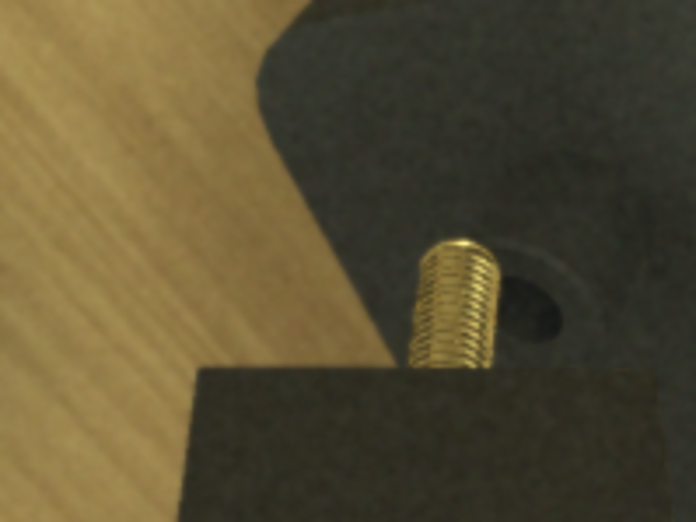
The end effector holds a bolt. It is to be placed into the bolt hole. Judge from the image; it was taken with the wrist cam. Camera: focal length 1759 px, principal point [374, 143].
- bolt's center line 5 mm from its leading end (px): [454, 323]
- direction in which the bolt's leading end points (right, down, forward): [0.12, -0.61, 0.78]
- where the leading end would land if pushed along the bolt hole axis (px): [467, 258]
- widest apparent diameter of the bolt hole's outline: 88 px
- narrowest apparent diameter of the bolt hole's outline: 56 px
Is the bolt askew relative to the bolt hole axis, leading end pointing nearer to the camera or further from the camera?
further
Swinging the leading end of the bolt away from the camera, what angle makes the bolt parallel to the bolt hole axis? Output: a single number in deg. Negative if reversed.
-10
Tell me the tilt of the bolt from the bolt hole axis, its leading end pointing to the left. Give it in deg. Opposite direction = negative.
17
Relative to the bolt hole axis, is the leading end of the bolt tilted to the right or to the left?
left
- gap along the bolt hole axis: 0.9 mm
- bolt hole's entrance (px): [522, 309]
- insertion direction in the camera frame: [0.45, -0.59, 0.66]
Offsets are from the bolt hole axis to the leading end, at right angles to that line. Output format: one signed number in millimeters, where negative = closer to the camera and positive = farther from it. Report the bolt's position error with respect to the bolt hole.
-1.4
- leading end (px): [461, 267]
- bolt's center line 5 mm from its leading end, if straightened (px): [426, 321]
